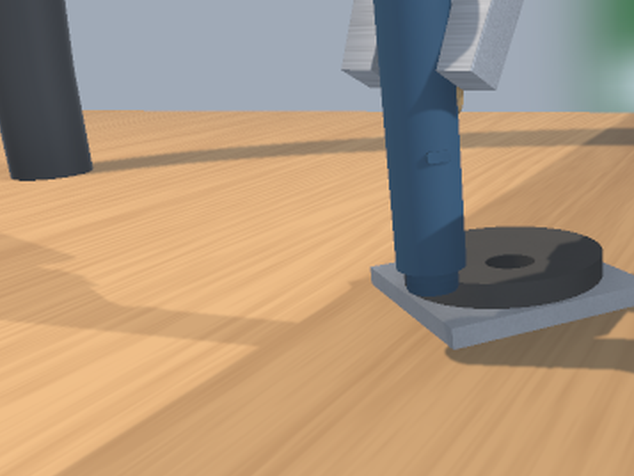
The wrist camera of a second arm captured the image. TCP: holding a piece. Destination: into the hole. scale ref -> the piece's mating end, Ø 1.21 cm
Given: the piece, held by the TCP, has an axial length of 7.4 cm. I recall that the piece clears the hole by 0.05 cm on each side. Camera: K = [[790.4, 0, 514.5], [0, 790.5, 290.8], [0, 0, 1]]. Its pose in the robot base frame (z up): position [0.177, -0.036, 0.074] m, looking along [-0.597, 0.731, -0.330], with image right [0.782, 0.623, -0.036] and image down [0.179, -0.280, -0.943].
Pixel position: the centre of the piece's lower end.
(433, 288)
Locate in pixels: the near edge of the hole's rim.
(511, 268)
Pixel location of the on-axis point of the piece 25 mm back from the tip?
(425, 180)
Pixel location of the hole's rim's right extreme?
(534, 259)
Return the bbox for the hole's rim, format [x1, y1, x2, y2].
[485, 254, 534, 268]
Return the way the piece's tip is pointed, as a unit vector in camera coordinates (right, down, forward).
[0.03, 0.94, 0.33]
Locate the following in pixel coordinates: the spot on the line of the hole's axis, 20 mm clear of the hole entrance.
(507, 187)
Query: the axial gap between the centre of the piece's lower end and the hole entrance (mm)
3
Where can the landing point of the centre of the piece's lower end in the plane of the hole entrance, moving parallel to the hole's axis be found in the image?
(434, 301)
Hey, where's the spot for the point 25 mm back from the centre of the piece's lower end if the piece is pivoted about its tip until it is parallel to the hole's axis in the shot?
(425, 180)
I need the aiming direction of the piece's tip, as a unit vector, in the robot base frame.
[0.00, 0.00, -1.00]
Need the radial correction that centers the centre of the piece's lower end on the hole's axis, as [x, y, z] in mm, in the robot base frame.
[-5.0, 34.2, 0.0]
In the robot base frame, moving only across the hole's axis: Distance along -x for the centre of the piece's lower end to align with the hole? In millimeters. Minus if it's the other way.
+5
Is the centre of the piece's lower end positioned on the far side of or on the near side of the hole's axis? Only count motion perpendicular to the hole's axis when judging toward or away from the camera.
Near side
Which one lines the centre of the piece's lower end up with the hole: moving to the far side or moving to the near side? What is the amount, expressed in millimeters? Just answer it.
29 mm to the far side
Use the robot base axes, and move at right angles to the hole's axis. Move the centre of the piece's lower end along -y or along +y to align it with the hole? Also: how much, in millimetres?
34 mm +y
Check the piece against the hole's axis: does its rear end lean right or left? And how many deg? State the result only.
0°
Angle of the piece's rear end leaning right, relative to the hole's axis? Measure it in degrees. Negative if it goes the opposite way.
0
